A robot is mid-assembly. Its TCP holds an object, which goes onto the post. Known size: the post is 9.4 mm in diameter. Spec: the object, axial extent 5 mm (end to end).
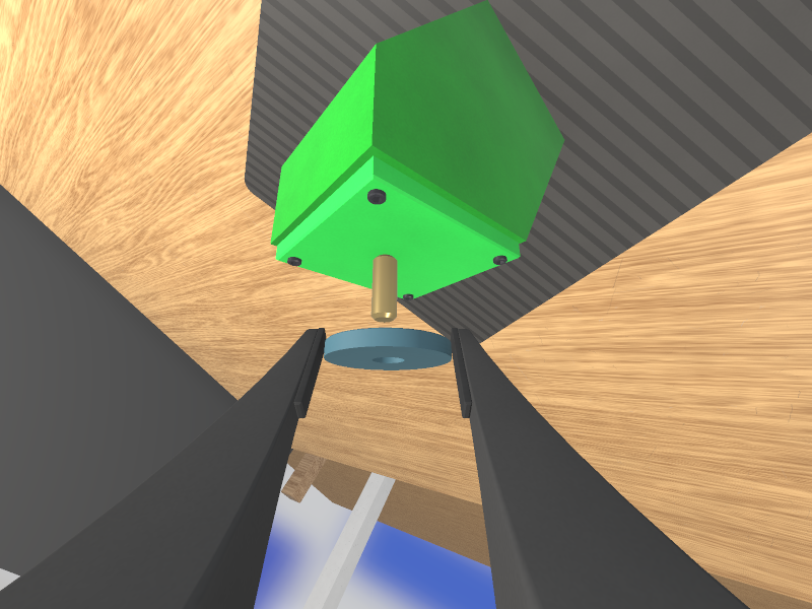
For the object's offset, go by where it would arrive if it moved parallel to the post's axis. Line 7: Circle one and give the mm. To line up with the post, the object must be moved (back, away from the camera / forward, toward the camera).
Back, away from the camera, 12.4 mm

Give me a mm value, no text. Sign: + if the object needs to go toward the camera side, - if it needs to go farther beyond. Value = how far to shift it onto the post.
-12.4

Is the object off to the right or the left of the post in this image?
The right
